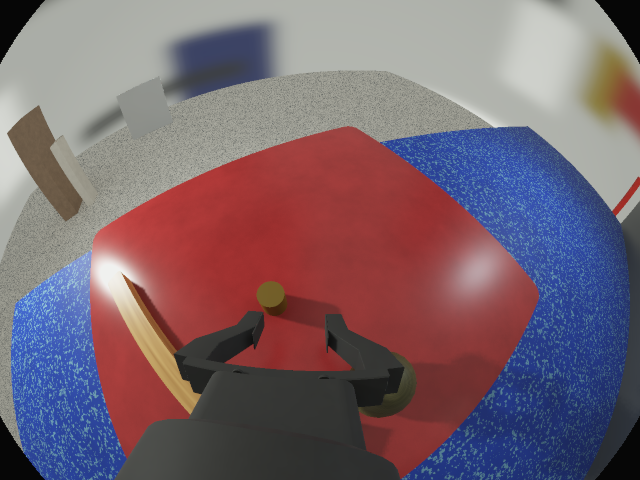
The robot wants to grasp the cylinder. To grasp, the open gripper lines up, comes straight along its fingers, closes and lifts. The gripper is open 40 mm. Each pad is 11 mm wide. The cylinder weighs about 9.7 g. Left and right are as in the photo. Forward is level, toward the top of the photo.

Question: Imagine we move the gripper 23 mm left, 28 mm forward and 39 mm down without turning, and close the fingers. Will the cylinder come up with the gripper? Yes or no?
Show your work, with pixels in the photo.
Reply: Open fingertips: (250, 298) and (295, 301)
Their height above the table: 15 mm
Way in: clear.
The fingers overlap it by 13 mm from their tips.
Width at the pads: 23 mm
Once gripped, the pads press on it head-on.
Weight: about 9.7 g
Center of mass: (272, 299)
The pads can hold that.
Answer: Yes

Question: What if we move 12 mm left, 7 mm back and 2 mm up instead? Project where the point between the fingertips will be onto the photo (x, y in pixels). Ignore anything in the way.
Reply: (275, 329)

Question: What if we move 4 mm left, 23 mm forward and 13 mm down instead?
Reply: (291, 295)

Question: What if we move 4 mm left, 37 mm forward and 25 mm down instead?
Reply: (293, 285)

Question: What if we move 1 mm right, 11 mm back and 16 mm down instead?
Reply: (296, 341)

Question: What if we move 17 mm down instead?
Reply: (295, 327)

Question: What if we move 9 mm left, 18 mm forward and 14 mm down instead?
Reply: (285, 302)

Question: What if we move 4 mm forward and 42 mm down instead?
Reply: (298, 329)

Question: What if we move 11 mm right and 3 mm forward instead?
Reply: (310, 316)
